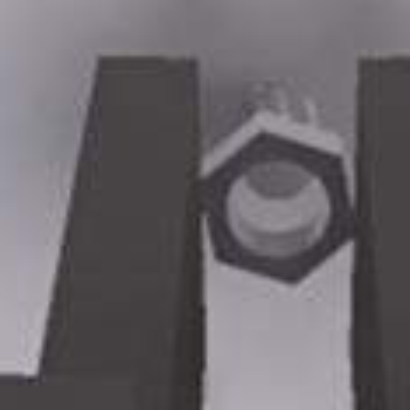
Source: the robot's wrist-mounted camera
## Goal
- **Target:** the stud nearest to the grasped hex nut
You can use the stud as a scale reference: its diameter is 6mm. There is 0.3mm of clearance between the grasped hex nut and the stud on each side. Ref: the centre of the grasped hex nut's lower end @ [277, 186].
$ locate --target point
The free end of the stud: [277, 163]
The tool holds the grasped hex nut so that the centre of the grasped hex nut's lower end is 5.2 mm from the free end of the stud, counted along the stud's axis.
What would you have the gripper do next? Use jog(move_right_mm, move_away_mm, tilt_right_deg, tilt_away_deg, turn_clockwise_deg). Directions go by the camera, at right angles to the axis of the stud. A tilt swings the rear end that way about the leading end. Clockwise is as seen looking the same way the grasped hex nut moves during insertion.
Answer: jog(0.0, -0.1, 0, 0, 0)
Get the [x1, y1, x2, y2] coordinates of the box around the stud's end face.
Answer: [237, 124, 318, 202]
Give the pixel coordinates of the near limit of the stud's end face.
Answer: [277, 124]
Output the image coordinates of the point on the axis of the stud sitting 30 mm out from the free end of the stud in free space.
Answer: [277, 320]
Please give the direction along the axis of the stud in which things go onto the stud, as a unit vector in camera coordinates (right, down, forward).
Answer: [0.00, -0.14, 0.99]
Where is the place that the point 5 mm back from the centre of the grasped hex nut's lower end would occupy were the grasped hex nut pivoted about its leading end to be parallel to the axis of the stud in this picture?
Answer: [277, 208]
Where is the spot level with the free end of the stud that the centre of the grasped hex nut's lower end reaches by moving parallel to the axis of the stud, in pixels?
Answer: [277, 164]
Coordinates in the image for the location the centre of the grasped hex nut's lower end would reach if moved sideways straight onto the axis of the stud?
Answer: [277, 185]
